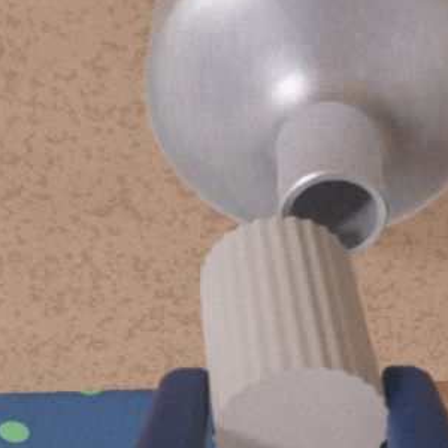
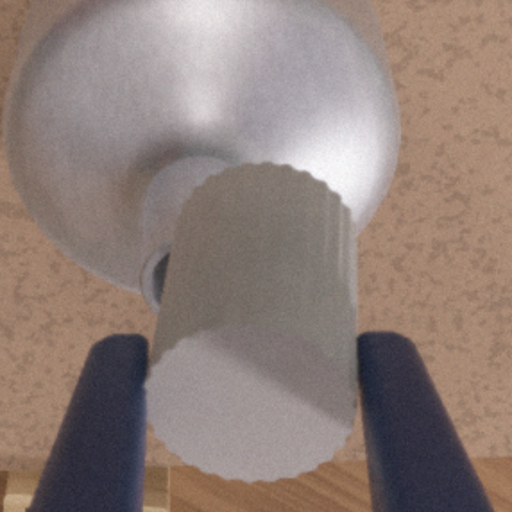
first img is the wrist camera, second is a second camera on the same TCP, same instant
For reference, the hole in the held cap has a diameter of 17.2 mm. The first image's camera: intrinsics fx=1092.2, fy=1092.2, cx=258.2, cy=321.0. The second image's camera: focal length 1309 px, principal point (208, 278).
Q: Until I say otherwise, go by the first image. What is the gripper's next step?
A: Swing the held cap's tail end 5 degrees left, pivoting on its leading end. Move the held cap 8 mm right and 8 mm toward the camera. Then slide it straight on.
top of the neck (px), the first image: (333, 217)
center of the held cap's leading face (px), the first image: (276, 278)
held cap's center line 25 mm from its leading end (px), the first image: (296, 403)
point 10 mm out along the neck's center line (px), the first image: (337, 262)
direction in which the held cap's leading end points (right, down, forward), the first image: [-0.09, -0.66, 0.75]
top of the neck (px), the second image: (200, 284)
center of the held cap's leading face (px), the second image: (266, 238)
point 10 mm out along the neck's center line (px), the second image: (199, 335)
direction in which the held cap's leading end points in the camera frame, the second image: [0.09, -0.60, 0.79]
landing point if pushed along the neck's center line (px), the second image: (265, 226)
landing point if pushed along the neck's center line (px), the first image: (276, 267)
